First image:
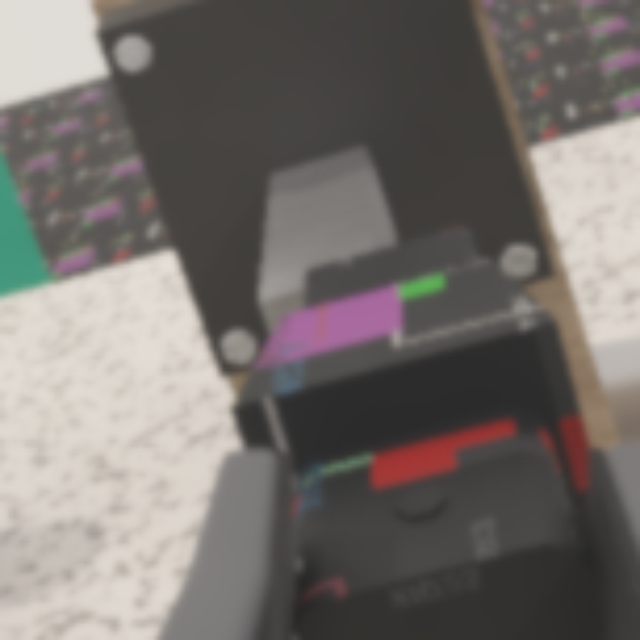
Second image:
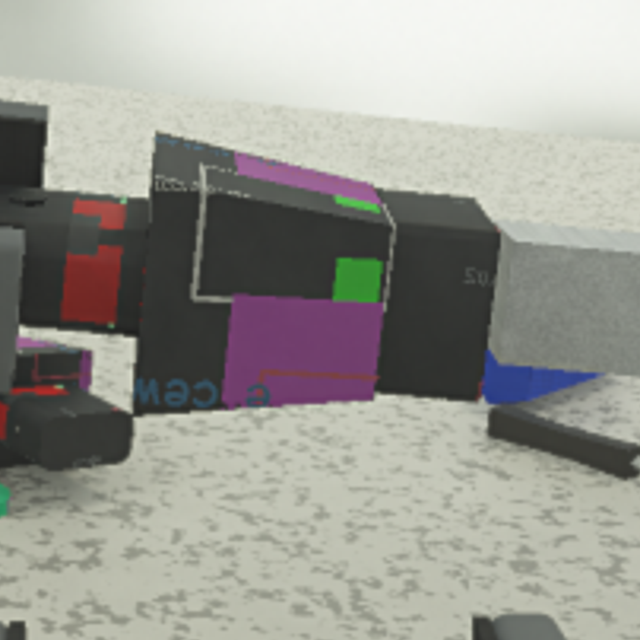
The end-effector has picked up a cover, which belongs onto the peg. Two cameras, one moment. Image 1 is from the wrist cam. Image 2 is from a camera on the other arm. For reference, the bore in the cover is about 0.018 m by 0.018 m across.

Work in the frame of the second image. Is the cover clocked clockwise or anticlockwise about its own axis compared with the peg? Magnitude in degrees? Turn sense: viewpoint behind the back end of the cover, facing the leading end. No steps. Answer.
2° clockwise
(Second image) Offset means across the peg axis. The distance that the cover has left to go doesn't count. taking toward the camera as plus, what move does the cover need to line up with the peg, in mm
-10.3 mm
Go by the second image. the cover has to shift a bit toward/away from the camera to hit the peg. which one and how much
away, 10.3 mm
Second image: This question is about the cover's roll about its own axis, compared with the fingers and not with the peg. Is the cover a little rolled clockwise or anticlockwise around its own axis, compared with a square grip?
Anticlockwise
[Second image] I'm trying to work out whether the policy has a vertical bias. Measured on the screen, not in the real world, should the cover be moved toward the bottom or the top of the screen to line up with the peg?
Top
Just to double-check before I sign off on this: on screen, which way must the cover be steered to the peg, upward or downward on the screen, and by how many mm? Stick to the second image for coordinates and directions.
Upward, 1.3 mm
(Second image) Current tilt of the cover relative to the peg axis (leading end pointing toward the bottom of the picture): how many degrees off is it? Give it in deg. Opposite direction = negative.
0
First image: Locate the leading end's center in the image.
(406, 325)
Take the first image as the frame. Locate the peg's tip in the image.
(336, 338)
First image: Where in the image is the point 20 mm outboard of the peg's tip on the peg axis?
(337, 400)
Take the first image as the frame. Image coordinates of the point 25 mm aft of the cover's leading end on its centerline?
(417, 405)
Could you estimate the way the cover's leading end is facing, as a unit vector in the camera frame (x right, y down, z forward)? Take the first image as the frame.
[-0.02, -0.22, 0.97]
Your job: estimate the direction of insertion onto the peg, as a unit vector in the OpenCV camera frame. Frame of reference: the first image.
[-0.01, -0.23, 0.97]
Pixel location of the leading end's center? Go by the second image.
(477, 297)
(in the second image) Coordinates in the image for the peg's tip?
(496, 289)
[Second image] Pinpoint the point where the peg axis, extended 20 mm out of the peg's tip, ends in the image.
(357, 275)
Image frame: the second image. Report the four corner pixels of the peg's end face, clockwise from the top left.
(493, 218), (513, 240), (499, 363), (479, 334)
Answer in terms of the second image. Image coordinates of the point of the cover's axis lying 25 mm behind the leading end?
(296, 280)
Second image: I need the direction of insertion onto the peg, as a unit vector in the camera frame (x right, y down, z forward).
[1.00, 0.10, -0.01]
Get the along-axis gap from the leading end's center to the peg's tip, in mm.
4.4
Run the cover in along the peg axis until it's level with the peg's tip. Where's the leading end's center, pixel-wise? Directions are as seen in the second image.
(509, 300)
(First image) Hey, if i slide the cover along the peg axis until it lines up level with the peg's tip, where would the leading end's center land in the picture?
(404, 312)
